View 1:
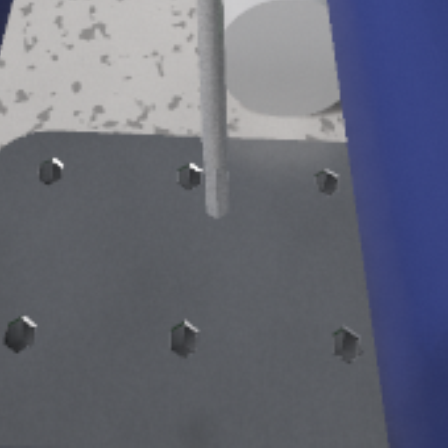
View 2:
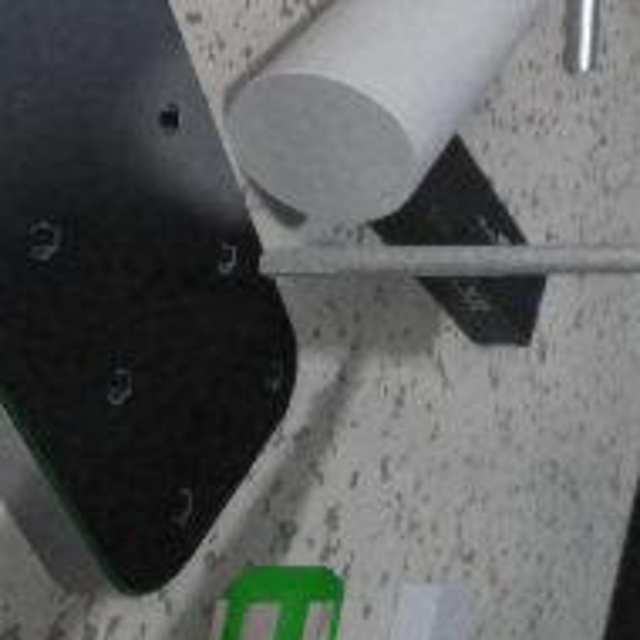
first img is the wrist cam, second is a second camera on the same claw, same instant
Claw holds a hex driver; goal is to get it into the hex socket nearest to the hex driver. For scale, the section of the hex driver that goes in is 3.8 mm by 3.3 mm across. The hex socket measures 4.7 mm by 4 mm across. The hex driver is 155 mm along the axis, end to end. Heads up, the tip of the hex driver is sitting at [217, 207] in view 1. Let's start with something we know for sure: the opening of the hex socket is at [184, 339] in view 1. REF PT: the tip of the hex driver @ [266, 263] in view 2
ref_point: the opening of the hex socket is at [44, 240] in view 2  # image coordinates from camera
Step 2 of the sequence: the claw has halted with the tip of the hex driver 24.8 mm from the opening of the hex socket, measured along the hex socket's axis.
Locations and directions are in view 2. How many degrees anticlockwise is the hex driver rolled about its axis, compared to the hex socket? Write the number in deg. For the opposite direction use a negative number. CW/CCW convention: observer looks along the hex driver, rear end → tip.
0

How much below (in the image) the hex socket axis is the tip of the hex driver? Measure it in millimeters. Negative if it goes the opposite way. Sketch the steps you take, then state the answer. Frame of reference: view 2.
Tip at [266, 263], hex socket at [44, 240]
Gap along the axis ≈ 24.8 mm
Pushed straight in, it lands at [64, 253]
Its miss has a component of 12.6 px toward the bottom of the picture
Scale that way ≈ 8.09 px/mm
Offset = 12.6 / 8.09 = 1.6 mm
=> +1.6

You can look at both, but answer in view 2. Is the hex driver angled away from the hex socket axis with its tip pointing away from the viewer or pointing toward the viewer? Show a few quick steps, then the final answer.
Tip at [266, 263]
30 mm back along its center line: [499, 260]
If it were straight, that would be at [505, 274]
The difference has a component of 6.5 px toward the viewer
At about 2.95 px/mm, that's 6.5 / 2.95 = 2.2 mm
Its rear end leans asin(2.2 / 30) = 4° that way, so its tip points away from the viewer
=> away

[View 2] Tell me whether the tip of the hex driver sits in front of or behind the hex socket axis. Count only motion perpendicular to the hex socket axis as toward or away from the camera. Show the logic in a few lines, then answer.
View 2: tip at [266, 263], hex socket at [44, 240]
View 1: tip at [217, 207], hex socket at [184, 339]
Let g be the gap along the axis, d the offset away from view 2's camera, and s the offset downward in view 2
s ≈ 1.6 mm
In view 2 it looks 22.1 mm out along the axis: 0.81 g + 0.59 d = 22.1
In view 1 it looks 3.5 mm across the axis (right is positive): 0.64 d + 0.77 s = 3.5
Solving: g = 24.7 mm, d = 3.5 mm
=> behind

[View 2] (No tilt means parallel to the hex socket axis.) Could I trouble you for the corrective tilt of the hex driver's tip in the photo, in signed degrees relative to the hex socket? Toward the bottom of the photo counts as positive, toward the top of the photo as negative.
-3°
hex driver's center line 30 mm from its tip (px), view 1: [211, 49]
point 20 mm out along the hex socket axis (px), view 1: [191, 241]
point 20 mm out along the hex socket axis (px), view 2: [211, 248]
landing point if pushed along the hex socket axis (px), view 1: [207, 328]
